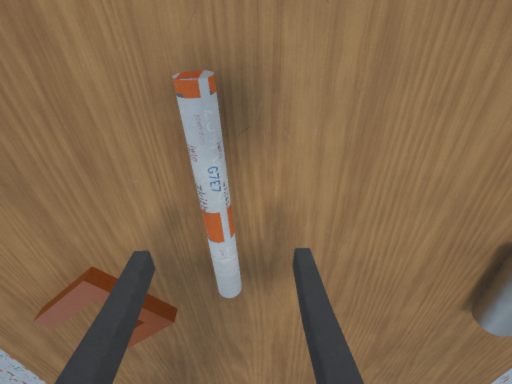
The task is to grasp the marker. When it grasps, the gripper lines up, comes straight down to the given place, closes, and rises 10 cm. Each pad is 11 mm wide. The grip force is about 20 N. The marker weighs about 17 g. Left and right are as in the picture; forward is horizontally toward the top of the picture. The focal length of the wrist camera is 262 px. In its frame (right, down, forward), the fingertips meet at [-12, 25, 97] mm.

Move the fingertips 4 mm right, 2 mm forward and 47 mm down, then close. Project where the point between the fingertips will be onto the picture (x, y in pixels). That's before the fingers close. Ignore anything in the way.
[238, 183]

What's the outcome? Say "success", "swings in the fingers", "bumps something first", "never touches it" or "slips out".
success

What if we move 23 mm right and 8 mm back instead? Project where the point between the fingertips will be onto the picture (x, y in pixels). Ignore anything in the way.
[284, 270]

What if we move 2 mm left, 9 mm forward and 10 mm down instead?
[217, 224]

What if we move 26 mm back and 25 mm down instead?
[230, 252]
